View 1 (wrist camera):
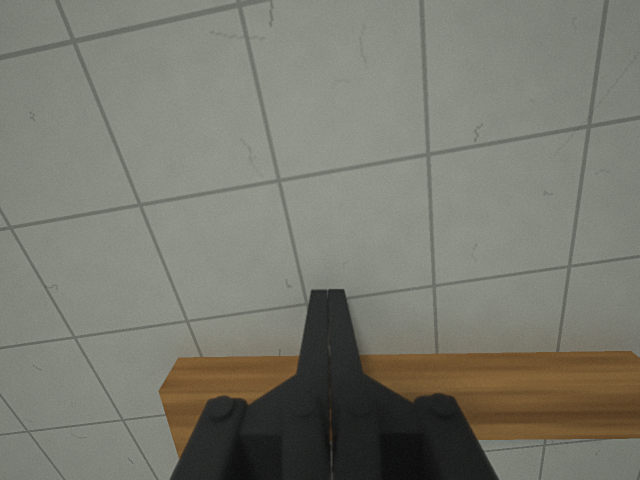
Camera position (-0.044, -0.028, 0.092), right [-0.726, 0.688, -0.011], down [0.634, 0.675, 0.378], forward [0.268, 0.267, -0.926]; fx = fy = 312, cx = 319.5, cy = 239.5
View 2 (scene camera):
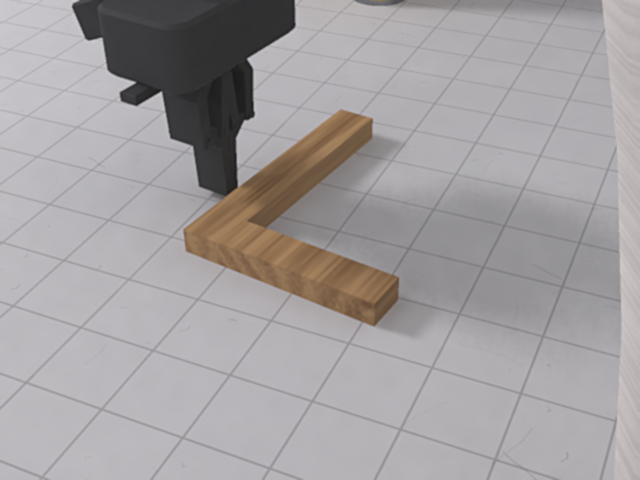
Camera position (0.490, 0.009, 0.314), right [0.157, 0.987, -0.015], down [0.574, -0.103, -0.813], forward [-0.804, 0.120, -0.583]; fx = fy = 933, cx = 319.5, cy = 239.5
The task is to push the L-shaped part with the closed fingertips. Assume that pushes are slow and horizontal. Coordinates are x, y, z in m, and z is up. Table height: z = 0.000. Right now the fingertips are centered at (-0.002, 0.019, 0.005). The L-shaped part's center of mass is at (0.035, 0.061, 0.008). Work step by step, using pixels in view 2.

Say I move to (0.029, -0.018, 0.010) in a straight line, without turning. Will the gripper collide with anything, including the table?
Path of the gripper's tip: (218, 187) to (156, 214)
Height above the table: 0.005 m to 0.010 m
Nothing is in the way.
Answer: No
